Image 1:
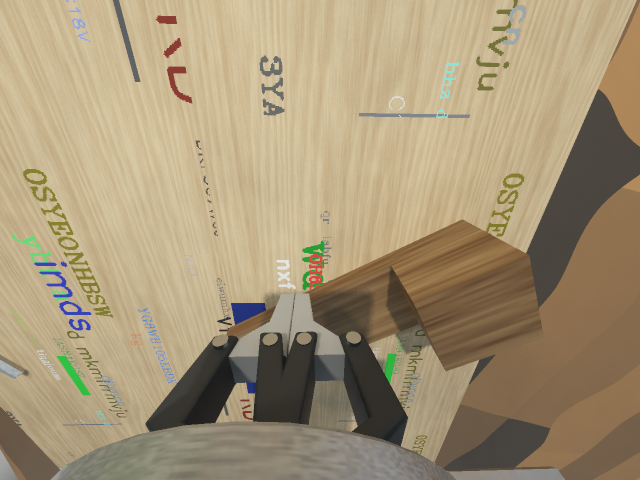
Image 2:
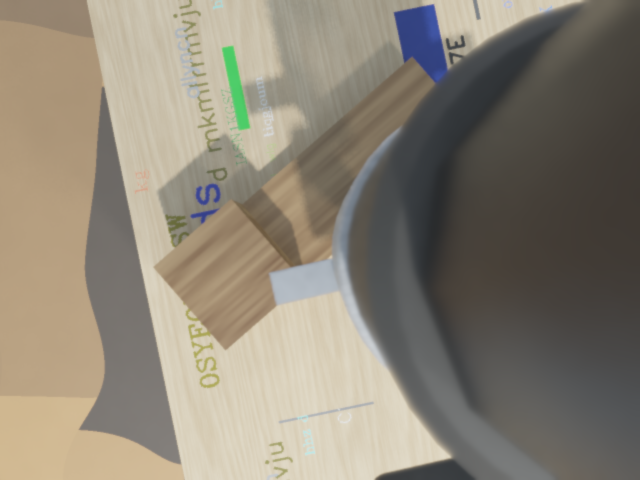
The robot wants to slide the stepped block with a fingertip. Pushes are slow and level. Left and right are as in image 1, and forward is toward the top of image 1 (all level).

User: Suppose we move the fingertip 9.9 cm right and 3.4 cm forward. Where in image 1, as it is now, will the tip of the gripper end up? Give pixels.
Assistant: (558, 228)

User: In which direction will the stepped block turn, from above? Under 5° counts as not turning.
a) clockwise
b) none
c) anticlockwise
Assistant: b
